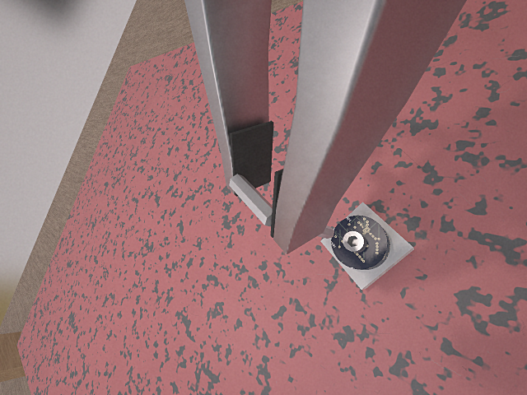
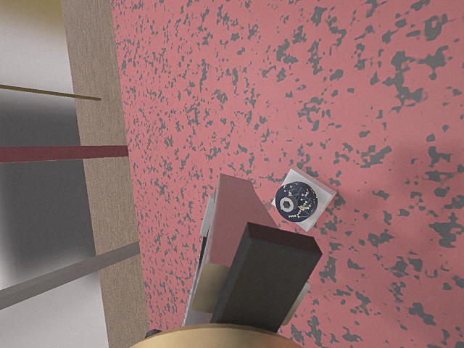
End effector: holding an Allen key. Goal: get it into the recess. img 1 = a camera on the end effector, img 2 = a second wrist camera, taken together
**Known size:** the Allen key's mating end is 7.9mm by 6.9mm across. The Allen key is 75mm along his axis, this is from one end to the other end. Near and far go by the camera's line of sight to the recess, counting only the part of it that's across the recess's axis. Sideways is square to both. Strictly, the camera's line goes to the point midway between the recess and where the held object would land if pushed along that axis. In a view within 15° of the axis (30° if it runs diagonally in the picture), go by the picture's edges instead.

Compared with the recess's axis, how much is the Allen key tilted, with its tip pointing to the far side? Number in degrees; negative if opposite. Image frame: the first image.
0
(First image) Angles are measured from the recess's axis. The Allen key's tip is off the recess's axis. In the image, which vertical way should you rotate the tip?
Down
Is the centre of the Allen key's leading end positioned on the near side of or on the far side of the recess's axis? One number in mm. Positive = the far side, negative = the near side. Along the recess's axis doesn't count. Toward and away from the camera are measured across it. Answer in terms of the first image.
+6.6
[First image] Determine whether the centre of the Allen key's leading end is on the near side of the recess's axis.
no
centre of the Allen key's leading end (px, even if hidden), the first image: (329, 232)
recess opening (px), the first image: (353, 241)
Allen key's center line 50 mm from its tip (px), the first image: (291, 220)
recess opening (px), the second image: (286, 204)
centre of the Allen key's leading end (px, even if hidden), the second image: (268, 205)
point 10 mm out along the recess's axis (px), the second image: (281, 207)
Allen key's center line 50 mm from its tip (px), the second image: (229, 220)
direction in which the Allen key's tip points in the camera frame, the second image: [0.69, -0.10, 0.71]
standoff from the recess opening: 33.0 mm
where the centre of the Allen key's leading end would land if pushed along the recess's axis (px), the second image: (285, 198)
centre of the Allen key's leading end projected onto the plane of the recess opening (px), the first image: (343, 239)
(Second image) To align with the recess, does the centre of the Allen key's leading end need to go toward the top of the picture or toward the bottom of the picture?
down
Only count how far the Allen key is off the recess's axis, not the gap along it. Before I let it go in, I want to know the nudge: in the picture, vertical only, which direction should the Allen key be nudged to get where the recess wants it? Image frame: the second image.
Down
